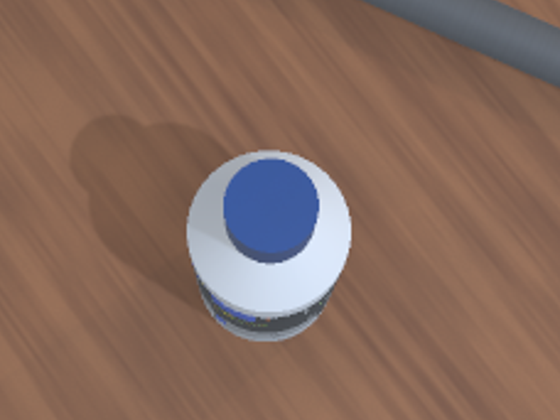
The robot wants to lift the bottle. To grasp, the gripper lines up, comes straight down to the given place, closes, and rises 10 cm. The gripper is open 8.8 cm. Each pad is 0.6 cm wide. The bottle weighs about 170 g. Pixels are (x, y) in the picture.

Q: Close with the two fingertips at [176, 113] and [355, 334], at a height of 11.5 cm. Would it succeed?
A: Yes
